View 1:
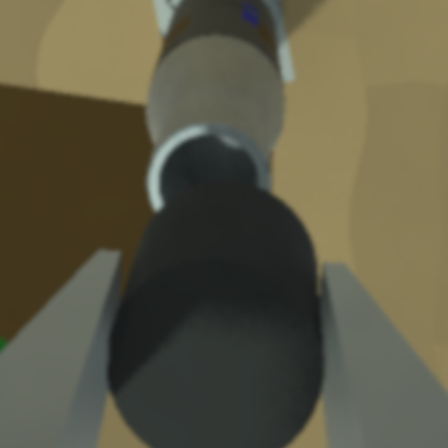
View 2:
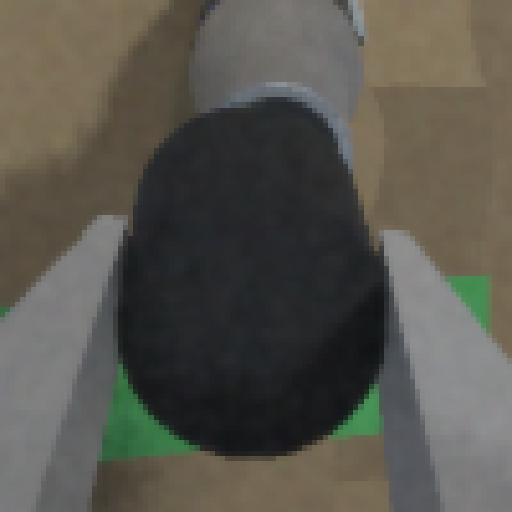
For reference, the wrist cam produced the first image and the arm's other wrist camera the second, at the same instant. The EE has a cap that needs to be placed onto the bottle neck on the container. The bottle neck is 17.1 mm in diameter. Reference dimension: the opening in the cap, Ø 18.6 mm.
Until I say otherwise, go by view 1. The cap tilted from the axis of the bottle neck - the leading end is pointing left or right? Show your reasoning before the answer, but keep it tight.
Leading end at (226, 268)
20 mm back along its center line: (216, 345)
If it were straight, that would be at (223, 346)
The difference has a component of 7.0 px left
At about 9.85 px/mm, that's 7.0 / 9.85 = 0.7 mm
Its back end leans asin(0.7 / 20) = 2° that way, so its leading end points right
Final answer: right
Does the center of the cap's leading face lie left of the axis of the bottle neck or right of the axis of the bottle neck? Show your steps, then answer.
Leading end at (226, 268), bottle neck at (208, 183)
Gap along the axis ≈ 24.2 mm
Pushed straight on, it lands at (229, 198)
Its miss has a component of 21.2 px right
Scale that way ≈ 7.22 px/mm
Offset = 21.2 / 7.22 = 2.9 mm
Final answer: right
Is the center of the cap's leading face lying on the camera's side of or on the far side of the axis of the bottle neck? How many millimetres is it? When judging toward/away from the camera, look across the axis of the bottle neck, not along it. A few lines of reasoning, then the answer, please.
View 1: leading end at (226, 268), bottle neck at (208, 183)
View 2: leading end at (247, 216), bottle neck at (276, 159)
Let g be the gap along the axis, d the offset away from view 1's camera, and s the offset to the right in view 1
s ≈ 2.9 mm
In view 1 it looks 9.5 mm out along the axis: 0.32 g + 0.95 d - 0.03 s = 9.5
In view 2 it looks 5.2 mm out along the axis: 0.3 g - 0.95 d - 0.06 s = 5.2
Solving: g = 24.1 mm, d = 2.0 mm
Final answer: far side, 2.0 mm
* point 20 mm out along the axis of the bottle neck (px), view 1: (204, 237)
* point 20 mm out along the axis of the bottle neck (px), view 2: (276, 223)
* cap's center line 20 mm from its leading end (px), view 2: (251, 302)
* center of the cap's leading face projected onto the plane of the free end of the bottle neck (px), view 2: (251, 140)
